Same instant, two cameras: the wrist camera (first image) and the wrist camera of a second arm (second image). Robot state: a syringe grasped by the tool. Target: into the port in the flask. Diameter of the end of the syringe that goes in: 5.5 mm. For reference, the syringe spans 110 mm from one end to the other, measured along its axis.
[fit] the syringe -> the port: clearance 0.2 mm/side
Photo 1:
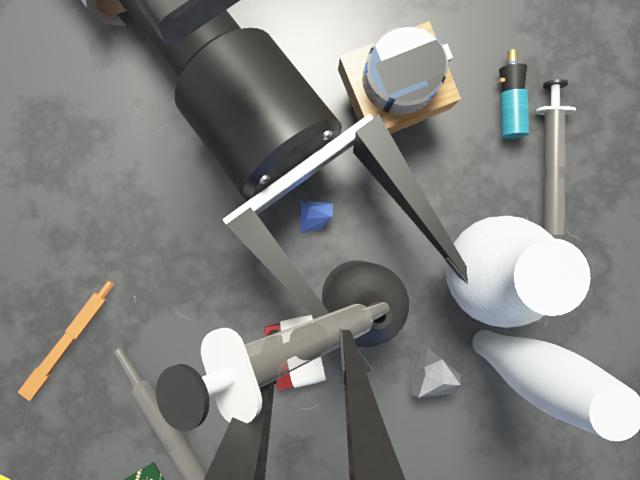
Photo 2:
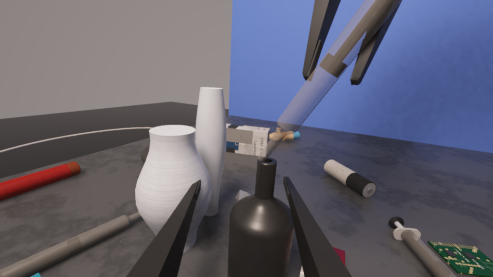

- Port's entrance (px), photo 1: [378, 316]
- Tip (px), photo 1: [384, 307]
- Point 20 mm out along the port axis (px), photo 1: [386, 323]
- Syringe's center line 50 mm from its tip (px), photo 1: [324, 334]
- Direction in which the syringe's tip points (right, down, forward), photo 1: [0.48, -0.04, 0.88]
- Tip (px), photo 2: [261, 159]
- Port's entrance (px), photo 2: [267, 160]
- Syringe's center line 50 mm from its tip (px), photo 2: [319, 83]
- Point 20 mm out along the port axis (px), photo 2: [270, 126]
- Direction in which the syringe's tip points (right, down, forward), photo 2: [-0.49, 0.73, 0.48]
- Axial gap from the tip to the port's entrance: 1.2 mm
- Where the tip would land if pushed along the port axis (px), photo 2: [261, 161]
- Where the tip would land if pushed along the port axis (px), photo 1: [383, 307]
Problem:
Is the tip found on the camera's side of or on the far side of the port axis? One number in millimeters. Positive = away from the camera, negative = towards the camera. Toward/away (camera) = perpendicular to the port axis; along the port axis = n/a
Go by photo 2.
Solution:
-2.0
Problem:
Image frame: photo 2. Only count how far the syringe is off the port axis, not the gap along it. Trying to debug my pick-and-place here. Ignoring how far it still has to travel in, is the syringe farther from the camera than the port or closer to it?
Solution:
Closer
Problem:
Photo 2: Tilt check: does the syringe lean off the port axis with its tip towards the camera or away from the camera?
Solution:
Away
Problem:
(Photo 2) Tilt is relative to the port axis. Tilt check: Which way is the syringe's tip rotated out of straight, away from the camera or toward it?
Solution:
The tip is rotated 13° away from the camera.
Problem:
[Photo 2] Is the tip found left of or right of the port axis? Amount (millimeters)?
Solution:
Left, 3.4 mm
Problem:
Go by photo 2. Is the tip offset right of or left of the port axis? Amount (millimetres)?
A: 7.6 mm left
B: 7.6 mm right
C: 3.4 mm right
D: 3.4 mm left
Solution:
D
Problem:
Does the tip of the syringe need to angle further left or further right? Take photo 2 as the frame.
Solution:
Further right
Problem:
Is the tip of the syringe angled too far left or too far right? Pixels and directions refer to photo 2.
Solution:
Too far left
